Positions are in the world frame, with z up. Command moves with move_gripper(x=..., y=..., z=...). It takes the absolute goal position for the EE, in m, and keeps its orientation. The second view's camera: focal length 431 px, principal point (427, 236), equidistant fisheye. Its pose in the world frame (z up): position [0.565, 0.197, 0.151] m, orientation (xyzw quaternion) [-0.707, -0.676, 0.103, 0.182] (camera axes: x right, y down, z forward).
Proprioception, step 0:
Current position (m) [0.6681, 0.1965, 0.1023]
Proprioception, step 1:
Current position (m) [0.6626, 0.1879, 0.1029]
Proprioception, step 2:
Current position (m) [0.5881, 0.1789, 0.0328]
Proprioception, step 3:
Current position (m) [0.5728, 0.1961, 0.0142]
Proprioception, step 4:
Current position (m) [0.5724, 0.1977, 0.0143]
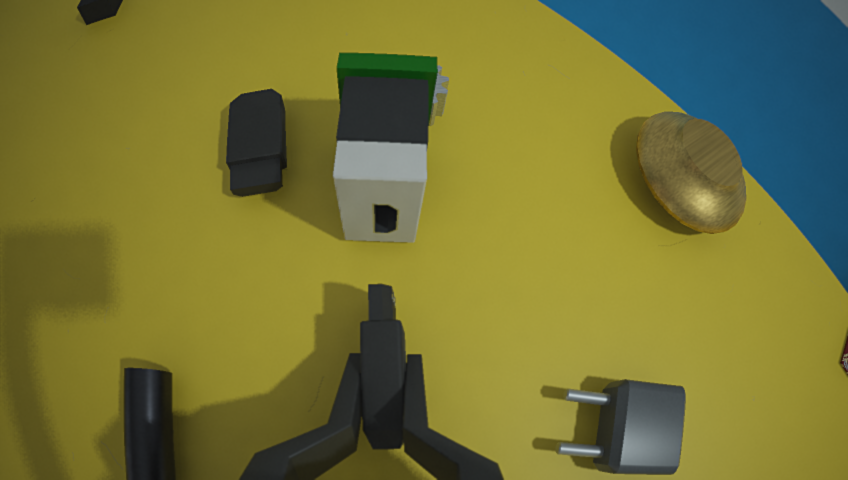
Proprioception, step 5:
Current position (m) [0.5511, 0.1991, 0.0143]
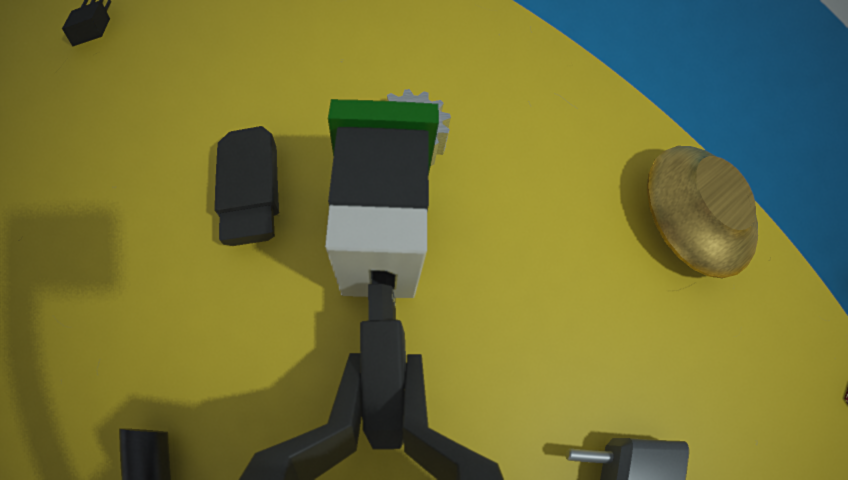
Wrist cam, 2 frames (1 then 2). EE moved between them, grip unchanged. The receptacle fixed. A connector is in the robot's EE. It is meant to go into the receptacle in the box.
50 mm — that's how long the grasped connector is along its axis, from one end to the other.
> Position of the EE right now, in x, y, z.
[0.5511, 0.1991, 0.0143]
